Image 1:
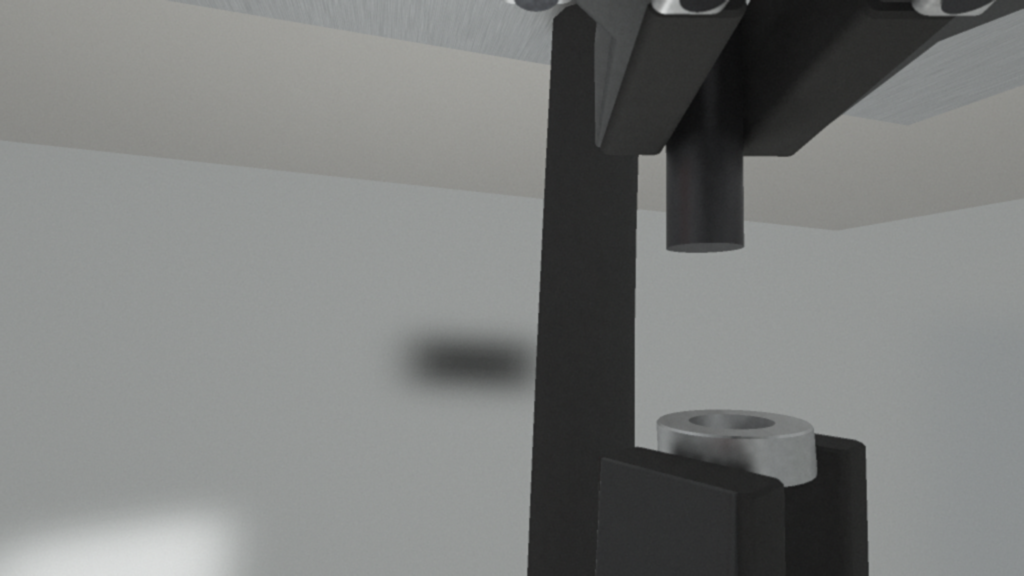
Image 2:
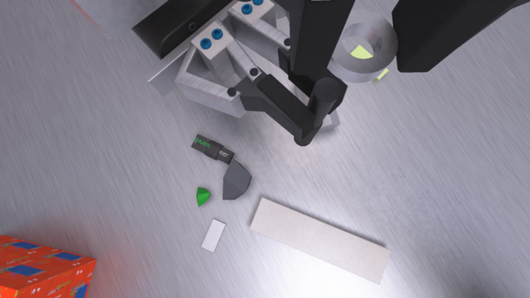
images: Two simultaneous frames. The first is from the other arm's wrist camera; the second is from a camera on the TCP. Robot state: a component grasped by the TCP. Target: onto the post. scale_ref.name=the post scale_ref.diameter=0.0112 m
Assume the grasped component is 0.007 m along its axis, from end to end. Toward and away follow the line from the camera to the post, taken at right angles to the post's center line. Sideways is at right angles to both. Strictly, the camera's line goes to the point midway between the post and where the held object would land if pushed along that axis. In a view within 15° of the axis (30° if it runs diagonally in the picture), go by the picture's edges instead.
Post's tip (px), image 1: (704, 248)
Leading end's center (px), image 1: (730, 421)
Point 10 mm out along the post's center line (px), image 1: (704, 314)
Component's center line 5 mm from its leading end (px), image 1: (732, 454)
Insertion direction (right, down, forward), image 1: [0.02, -1.00, 0.06]
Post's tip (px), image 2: (327, 89)
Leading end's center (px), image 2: (354, 52)
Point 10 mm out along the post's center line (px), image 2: (332, 79)
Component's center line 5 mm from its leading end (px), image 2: (360, 43)
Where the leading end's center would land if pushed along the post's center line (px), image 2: (336, 85)
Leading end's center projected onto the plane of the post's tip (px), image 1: (729, 249)
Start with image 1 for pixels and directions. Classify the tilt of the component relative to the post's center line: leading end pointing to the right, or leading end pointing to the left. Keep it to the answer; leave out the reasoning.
Left
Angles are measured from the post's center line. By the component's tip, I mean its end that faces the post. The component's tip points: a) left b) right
a
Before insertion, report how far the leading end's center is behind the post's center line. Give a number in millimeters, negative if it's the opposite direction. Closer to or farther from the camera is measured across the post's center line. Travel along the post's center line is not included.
2.6
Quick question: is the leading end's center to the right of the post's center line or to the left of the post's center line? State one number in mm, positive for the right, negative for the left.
3.6
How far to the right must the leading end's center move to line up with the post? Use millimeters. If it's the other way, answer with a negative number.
-3.6
